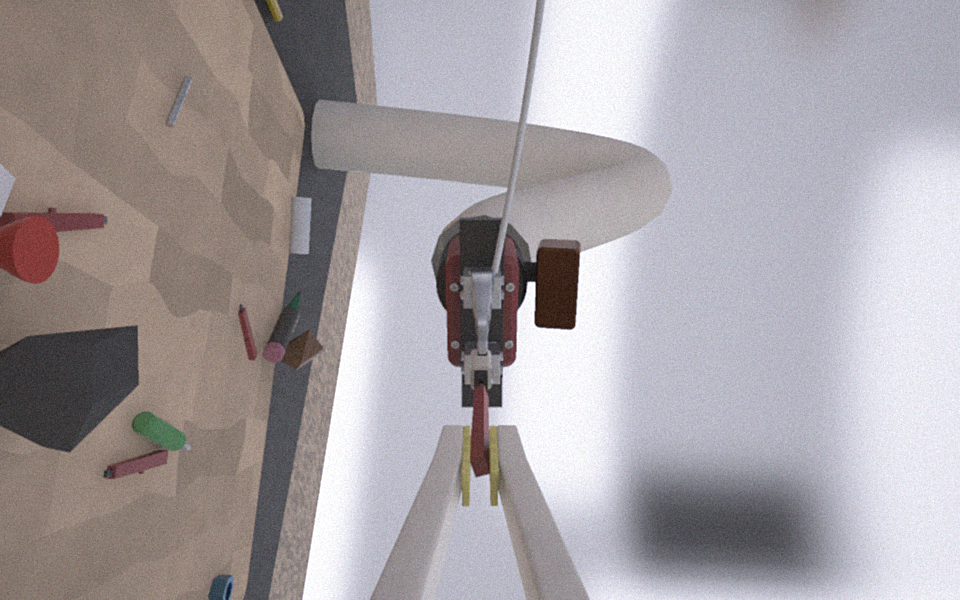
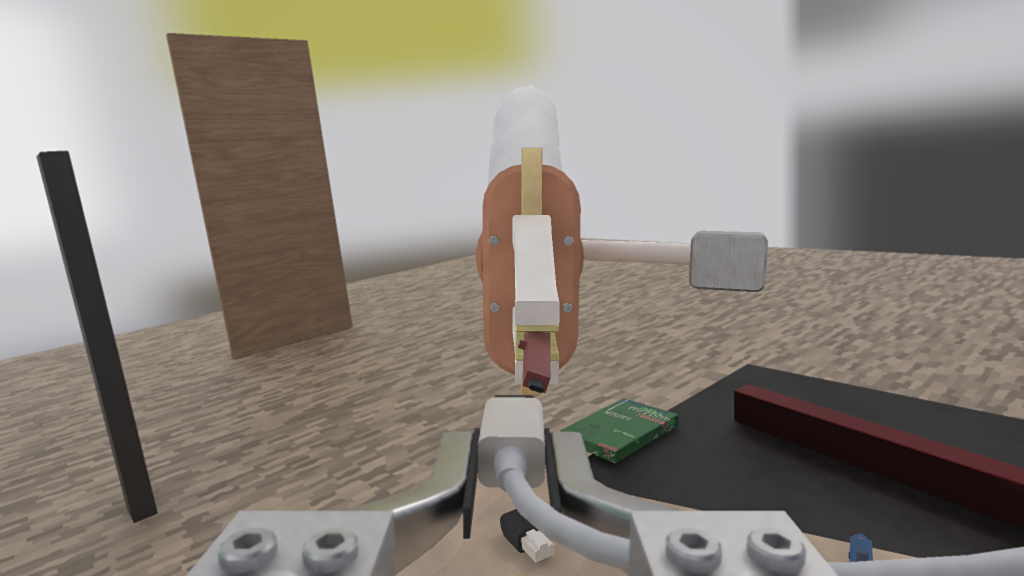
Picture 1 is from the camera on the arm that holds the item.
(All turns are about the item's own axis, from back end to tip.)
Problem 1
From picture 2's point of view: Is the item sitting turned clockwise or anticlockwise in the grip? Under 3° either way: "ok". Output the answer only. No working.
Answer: clockwise
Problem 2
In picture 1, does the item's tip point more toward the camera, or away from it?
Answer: away
